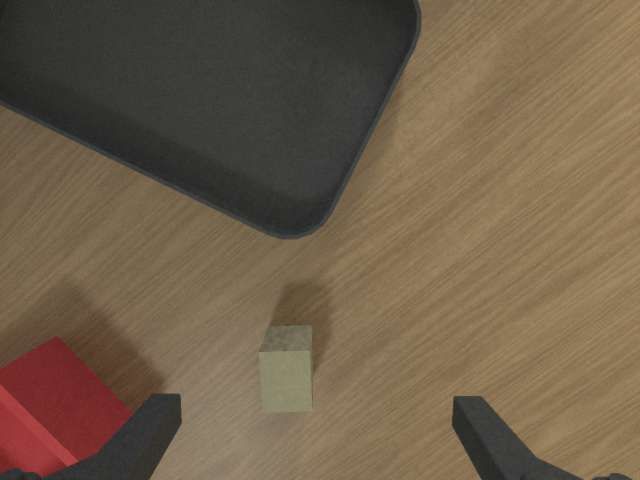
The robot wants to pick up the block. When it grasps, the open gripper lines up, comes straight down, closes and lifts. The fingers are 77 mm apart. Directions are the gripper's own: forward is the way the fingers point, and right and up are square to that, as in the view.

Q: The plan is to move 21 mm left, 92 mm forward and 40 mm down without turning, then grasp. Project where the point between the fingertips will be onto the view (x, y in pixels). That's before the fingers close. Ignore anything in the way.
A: [279, 377]

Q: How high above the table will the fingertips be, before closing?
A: 14 mm

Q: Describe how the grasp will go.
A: It's held firmly, and lifts cleanly.
